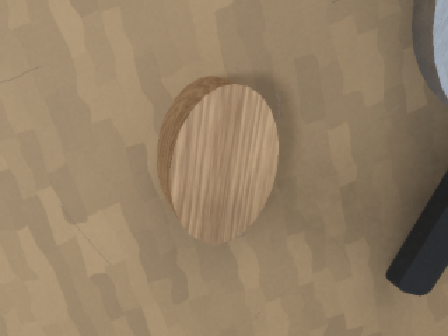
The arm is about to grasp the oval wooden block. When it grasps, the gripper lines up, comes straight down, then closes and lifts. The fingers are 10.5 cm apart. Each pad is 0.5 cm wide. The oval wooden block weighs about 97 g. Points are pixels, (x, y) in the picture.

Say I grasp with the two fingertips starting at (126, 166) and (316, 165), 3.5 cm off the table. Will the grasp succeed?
Yes
